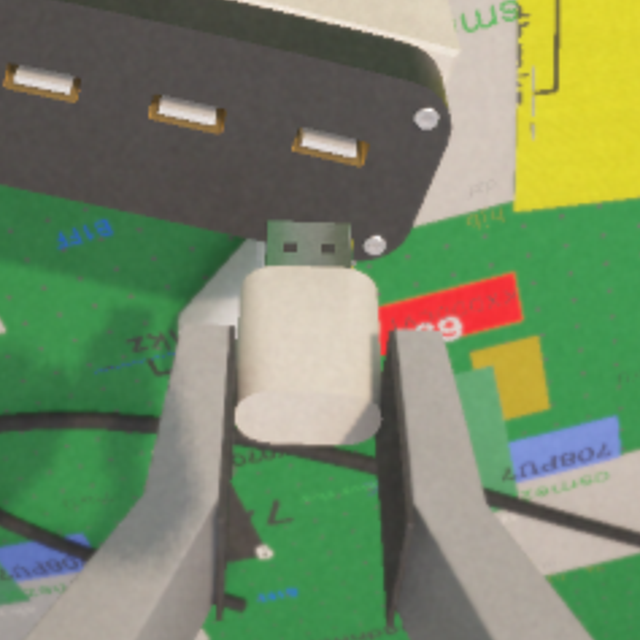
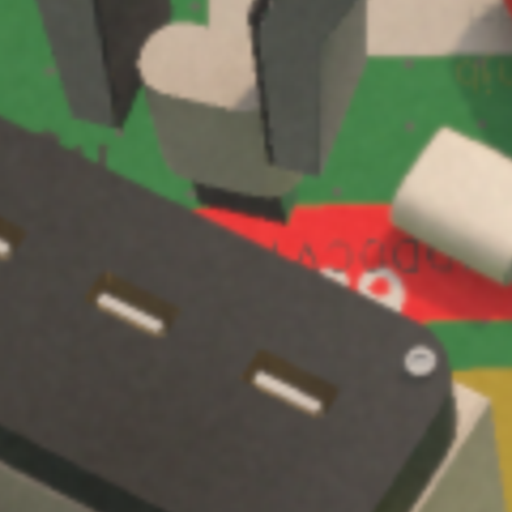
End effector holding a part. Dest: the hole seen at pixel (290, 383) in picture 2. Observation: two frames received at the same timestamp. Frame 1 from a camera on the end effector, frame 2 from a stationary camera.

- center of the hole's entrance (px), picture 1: [330, 146]
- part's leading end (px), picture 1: [308, 233]
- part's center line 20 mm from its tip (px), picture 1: [308, 335]
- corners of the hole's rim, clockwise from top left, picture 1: [298, 126], [370, 143], [361, 167], [290, 150]
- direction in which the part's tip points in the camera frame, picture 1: [0.13, -0.68, 0.72]
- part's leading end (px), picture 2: [248, 201]
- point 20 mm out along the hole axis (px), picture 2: [274, 309]
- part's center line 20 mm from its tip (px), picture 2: [228, 123]
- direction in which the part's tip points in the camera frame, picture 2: [0.06, 0.55, 0.83]
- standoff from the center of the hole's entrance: 32.6 mm
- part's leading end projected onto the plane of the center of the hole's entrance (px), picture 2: [277, 326]
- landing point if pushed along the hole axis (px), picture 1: [306, 108]
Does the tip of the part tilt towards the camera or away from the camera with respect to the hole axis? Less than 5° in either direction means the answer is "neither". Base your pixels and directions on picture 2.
neither
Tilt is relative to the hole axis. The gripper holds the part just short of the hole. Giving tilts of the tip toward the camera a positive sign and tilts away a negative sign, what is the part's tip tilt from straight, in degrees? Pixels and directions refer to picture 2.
-2°
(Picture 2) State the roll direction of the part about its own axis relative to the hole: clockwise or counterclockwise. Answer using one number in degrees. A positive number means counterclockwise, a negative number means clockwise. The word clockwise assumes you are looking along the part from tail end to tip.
13
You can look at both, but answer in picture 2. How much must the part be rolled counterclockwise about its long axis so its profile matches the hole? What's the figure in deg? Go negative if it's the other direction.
-13
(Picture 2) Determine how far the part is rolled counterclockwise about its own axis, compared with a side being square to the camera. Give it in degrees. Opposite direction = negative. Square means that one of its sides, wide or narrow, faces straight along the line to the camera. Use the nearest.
-32
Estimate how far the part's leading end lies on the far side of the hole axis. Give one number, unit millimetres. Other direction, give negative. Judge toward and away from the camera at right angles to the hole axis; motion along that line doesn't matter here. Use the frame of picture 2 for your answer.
8.8
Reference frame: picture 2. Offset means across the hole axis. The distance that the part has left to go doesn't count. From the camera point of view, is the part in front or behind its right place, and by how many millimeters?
Behind, 8.8 mm
